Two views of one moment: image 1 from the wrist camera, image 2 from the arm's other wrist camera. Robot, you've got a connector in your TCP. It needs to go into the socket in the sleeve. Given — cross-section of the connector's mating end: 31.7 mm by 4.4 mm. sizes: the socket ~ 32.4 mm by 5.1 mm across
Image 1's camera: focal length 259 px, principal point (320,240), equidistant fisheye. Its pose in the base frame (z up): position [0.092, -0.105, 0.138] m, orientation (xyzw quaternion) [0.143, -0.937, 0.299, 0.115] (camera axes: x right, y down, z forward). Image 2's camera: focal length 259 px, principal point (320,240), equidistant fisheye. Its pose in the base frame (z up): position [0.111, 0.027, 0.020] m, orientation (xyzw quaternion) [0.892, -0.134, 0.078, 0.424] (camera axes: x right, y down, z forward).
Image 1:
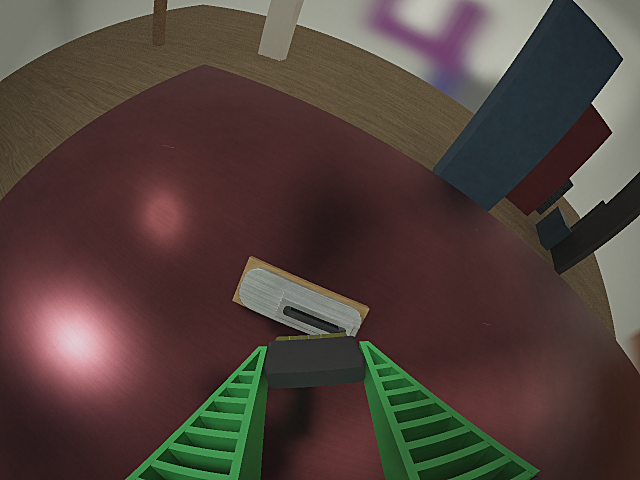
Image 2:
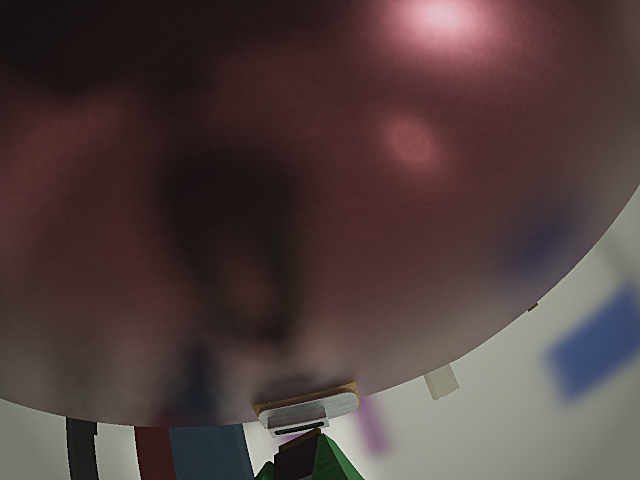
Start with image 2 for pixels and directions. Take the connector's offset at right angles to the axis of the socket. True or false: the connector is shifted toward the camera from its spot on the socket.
True
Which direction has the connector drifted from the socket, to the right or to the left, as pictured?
It has drifted to the left.
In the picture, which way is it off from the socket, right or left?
left
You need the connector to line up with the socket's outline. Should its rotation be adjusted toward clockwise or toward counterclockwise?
It should be adjusted toward clockwise.
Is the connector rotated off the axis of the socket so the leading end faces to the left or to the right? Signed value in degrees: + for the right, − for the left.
2.5
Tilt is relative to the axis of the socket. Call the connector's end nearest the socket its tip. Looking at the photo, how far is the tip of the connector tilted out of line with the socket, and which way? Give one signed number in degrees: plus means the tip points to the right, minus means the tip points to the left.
2.5°
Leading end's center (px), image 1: (311,339)
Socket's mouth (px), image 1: (314,321)
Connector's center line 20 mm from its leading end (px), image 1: (314,362)
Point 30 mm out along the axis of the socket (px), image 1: (317,351)
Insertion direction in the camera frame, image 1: [-0.05, -0.07, 1.00]
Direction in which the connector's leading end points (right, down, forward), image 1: [-0.09, -0.09, 0.99]
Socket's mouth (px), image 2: (299,428)
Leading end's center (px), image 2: (298,438)
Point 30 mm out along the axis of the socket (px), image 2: (303,466)
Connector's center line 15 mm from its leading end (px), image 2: (300,458)
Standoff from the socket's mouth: 11.3 mm
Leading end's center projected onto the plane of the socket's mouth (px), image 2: (297,425)
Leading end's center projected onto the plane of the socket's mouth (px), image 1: (311,329)
